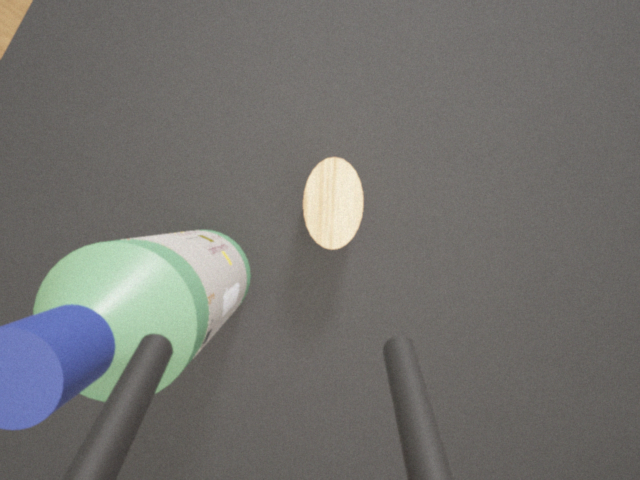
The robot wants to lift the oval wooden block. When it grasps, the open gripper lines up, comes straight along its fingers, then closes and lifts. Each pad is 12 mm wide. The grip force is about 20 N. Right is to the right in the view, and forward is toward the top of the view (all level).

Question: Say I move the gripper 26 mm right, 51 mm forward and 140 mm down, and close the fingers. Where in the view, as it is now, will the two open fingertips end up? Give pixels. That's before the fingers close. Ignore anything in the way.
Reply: (287, 201) and (387, 202)

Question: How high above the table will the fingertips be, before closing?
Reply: 14 mm

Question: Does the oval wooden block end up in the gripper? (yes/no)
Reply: yes
